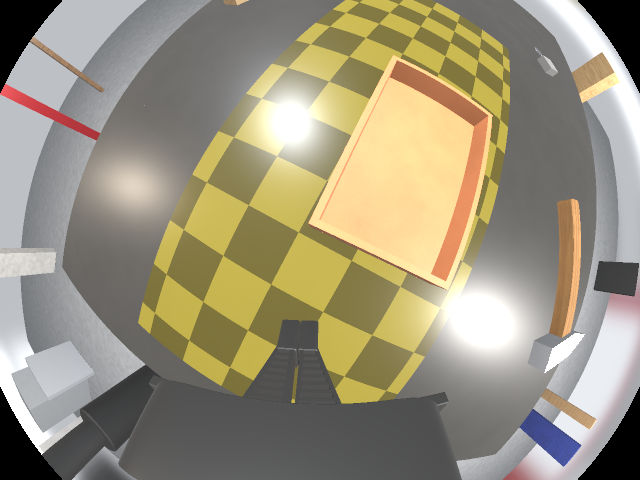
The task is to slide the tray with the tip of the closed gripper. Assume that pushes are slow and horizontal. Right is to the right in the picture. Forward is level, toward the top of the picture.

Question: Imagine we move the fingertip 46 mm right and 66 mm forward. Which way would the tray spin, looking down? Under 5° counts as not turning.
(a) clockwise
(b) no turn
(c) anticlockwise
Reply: b

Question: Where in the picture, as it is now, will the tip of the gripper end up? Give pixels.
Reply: [380, 218]
